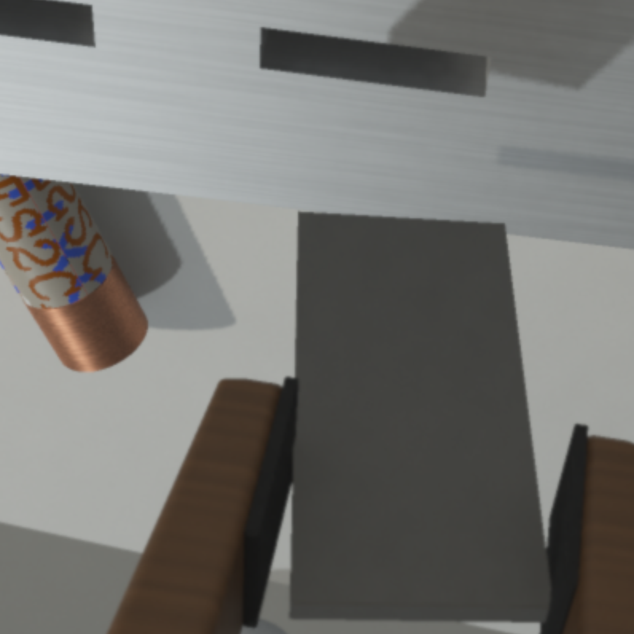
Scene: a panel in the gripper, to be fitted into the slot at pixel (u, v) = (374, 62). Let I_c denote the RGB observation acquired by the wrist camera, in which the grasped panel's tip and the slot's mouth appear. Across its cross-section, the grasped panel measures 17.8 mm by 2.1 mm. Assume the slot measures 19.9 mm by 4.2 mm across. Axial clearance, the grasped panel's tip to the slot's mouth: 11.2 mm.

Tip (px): [401, 225]
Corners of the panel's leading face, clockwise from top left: [298, 209], [504, 221], [501, 240], [297, 228]
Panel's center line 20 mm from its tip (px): [410, 394]
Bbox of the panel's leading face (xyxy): [297, 209, 504, 240]
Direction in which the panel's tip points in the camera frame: [-0.08, -0.75, 0.66]
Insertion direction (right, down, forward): [0.02, -0.75, 0.66]
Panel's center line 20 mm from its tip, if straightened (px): [386, 393]
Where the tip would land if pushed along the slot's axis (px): [409, 145]
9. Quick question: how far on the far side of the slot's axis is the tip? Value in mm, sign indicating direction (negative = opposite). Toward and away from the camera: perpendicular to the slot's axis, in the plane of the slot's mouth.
8.3
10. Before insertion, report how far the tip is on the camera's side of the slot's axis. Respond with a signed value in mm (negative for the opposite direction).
-8.3
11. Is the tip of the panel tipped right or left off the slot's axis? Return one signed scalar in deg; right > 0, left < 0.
-5.4
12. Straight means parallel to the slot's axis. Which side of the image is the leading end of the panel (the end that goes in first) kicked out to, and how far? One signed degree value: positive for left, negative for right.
5.4°
